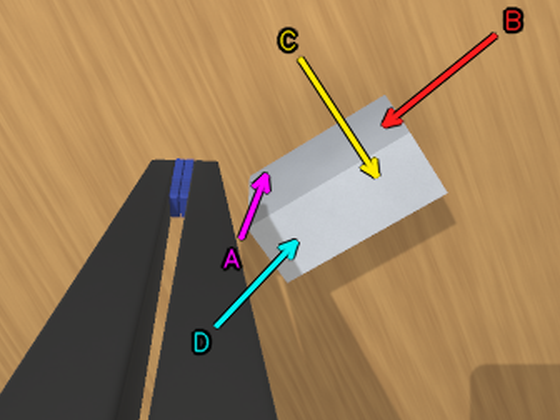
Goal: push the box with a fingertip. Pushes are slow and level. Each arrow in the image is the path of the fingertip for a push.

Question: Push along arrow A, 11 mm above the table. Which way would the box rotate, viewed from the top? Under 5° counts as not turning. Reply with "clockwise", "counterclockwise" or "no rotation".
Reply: clockwise
